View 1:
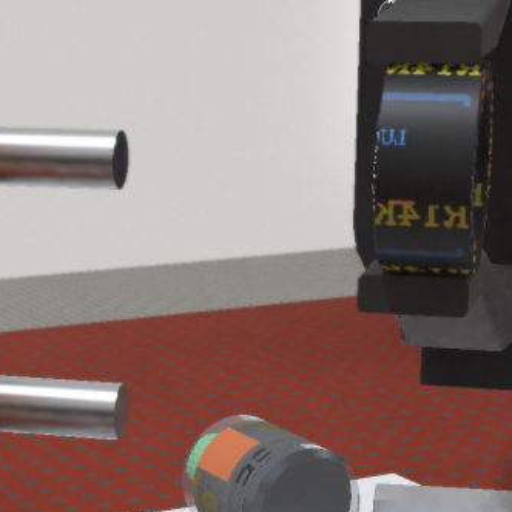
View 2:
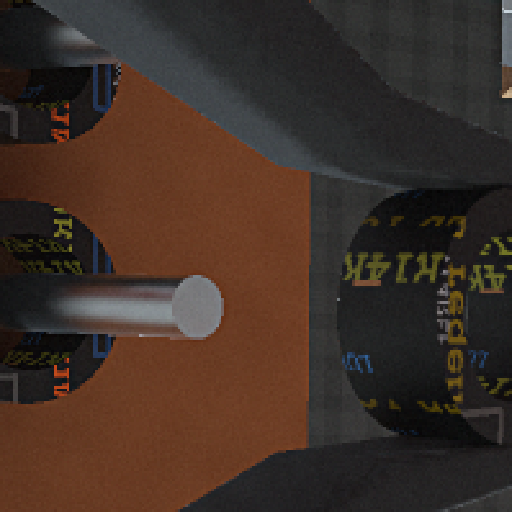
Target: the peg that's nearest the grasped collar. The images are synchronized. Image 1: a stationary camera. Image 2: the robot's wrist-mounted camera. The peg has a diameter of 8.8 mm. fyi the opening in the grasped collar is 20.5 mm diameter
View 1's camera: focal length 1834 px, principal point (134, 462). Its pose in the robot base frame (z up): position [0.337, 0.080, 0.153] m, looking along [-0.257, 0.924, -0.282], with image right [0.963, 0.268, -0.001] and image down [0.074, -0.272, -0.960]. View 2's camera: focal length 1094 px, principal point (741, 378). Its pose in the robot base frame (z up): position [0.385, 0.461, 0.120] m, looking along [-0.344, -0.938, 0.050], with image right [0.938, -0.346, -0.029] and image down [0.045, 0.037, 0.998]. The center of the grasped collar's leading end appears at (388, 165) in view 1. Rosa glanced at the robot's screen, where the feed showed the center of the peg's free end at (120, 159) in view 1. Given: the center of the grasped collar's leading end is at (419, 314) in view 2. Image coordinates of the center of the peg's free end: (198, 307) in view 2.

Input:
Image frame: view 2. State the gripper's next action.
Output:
It's lined up and straight, so slide it straight on.
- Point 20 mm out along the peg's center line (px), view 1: (252, 164)
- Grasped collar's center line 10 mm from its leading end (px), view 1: (457, 167)
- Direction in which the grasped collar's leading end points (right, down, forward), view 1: [-0.96, -0.07, 0.26]
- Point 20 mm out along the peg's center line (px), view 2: (313, 310)
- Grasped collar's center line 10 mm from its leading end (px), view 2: (489, 316)
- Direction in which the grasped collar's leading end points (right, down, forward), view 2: [-0.94, -0.04, 0.34]
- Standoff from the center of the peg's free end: 39.4 mm
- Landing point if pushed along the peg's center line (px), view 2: (177, 307)
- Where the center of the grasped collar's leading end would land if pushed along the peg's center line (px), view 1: (127, 156)

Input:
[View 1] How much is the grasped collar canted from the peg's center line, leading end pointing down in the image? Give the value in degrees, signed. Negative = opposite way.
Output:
0
